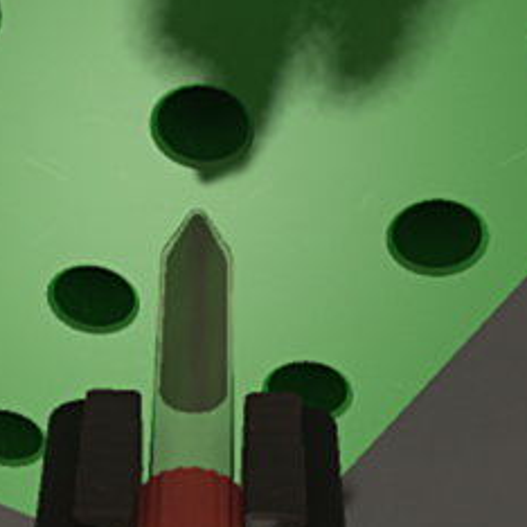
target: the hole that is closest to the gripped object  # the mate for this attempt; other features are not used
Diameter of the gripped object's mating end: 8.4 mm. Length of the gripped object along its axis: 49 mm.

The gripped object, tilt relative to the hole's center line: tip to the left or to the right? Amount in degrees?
left, 5 degrees
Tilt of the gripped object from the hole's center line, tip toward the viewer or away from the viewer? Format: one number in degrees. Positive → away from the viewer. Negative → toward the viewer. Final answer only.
-2
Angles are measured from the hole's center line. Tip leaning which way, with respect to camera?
Toward the camera.
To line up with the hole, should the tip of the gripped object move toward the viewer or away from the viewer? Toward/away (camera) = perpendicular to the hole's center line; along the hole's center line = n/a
toward
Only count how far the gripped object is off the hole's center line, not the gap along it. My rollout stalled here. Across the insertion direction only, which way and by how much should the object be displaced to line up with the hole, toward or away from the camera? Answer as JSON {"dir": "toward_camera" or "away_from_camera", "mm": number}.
{"dir": "toward_camera", "mm": 10}
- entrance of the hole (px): (202, 128)
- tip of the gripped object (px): (197, 215)
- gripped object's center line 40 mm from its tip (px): (190, 493)
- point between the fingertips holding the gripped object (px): (192, 431)
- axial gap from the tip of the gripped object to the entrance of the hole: 4 mm
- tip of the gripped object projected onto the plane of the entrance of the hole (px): (201, 194)
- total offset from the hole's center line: 10 mm
